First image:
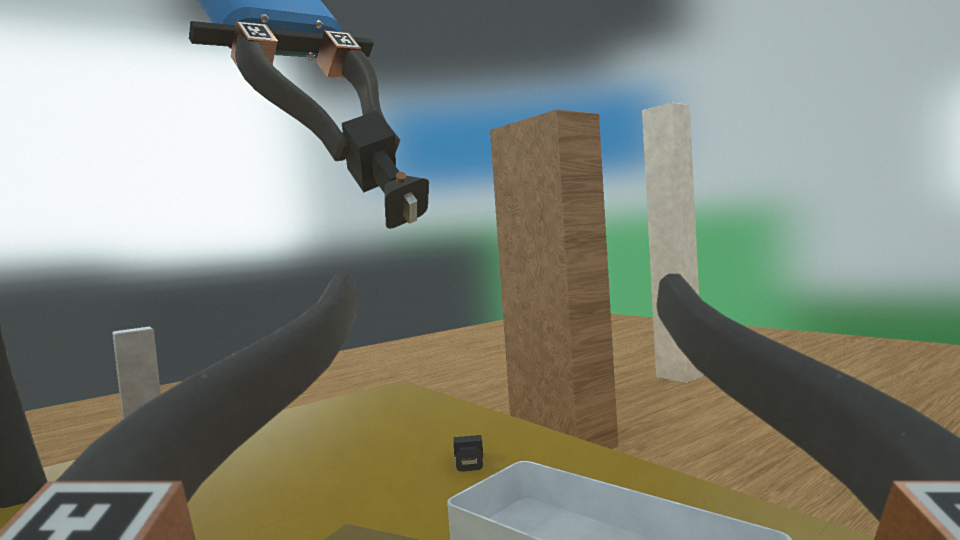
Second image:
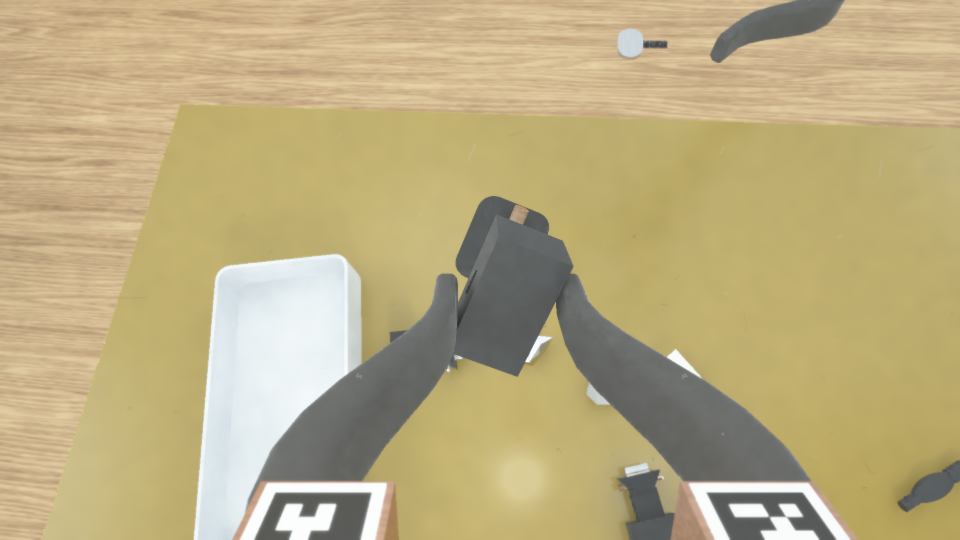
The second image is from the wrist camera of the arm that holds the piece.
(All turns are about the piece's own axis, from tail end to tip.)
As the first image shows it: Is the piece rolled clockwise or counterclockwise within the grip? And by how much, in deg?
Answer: 22 degrees counterclockwise
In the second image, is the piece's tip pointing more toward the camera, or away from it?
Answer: Away
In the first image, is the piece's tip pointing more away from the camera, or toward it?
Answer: Toward
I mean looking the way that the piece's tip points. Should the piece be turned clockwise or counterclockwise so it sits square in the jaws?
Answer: Counterclockwise
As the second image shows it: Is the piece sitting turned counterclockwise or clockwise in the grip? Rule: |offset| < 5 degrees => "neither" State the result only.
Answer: Clockwise
